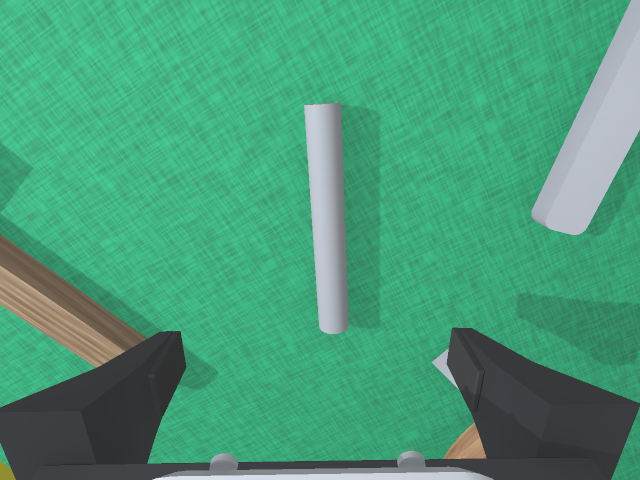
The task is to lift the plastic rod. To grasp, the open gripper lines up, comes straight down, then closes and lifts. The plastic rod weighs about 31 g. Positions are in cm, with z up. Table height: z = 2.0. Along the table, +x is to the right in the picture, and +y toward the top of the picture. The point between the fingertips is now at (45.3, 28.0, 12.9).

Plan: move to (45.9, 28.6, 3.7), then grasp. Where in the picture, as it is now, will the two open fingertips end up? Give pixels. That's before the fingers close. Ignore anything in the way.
(251, 233) and (405, 231)

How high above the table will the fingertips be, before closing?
1.7 cm

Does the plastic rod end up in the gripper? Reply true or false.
false
